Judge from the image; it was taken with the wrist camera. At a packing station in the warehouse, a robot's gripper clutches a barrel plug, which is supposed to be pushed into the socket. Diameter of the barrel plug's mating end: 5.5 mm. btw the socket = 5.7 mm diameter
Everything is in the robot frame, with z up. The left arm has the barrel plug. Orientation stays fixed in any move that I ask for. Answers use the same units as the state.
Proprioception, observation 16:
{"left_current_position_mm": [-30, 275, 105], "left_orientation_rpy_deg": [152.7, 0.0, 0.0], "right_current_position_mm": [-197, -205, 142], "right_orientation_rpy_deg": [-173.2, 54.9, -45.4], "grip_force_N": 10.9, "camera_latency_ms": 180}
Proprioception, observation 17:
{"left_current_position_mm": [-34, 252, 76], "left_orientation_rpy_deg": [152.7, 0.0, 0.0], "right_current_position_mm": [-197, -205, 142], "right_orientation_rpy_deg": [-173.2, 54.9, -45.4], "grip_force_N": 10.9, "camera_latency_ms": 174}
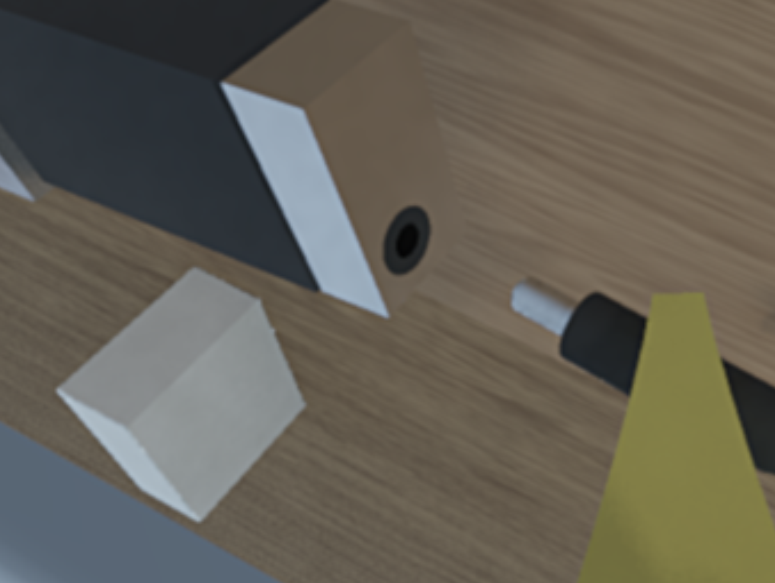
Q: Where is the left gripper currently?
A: [-34, 252, 76]
